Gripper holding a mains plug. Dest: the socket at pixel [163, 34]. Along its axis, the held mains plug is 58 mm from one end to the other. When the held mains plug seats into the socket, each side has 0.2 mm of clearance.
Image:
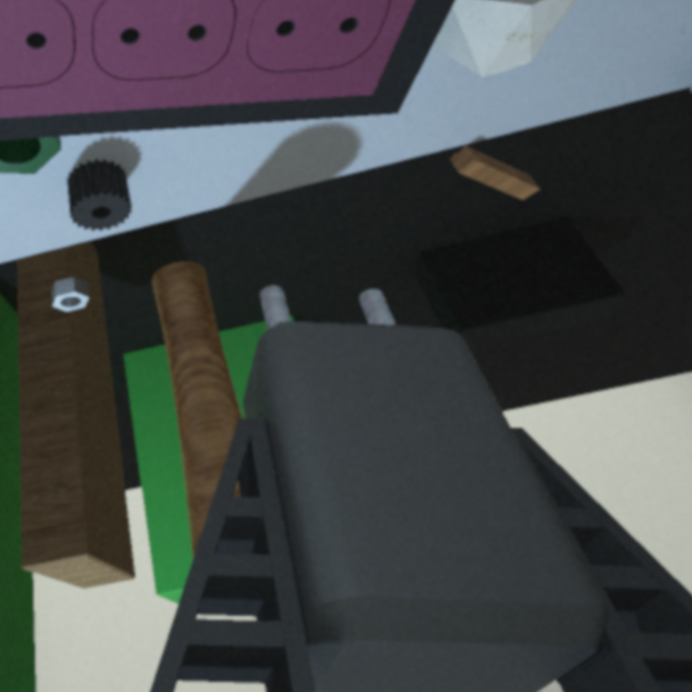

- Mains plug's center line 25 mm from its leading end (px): [359, 412]

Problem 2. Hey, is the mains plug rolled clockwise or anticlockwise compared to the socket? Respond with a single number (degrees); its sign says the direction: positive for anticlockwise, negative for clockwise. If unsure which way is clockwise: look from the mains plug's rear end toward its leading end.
0

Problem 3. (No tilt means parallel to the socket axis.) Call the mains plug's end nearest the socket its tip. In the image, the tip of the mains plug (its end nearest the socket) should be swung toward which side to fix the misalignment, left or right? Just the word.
left
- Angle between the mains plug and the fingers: 0°

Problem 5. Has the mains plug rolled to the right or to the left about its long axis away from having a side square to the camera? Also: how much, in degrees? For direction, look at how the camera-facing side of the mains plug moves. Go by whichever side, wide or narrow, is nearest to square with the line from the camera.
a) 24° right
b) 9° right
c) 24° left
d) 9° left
a
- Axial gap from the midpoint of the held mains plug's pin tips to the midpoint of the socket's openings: 84 mm
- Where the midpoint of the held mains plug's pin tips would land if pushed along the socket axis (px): [219, 32]

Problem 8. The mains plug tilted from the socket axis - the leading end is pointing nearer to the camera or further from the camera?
Further

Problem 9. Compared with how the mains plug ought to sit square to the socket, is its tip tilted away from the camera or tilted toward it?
Away from the camera

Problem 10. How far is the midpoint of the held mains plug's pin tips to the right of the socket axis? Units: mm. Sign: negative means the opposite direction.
15

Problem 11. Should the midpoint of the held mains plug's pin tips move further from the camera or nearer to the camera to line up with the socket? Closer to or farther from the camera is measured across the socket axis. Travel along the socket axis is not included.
Nearer

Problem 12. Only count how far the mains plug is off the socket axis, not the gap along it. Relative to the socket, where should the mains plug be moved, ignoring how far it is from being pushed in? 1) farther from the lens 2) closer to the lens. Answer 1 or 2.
2
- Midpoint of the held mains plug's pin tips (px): [320, 293]
